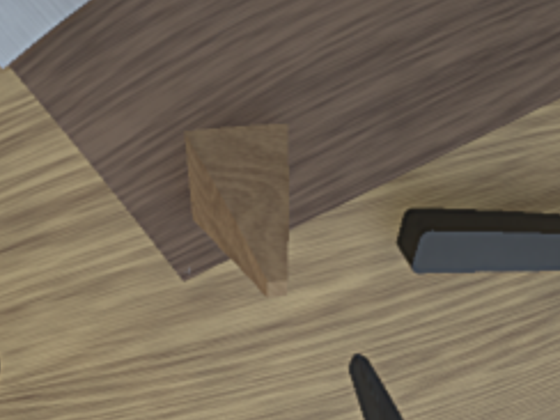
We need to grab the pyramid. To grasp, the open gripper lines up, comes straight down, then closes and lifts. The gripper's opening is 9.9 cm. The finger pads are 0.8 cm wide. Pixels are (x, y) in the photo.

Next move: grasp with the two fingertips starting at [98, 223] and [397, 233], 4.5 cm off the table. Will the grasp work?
Yes
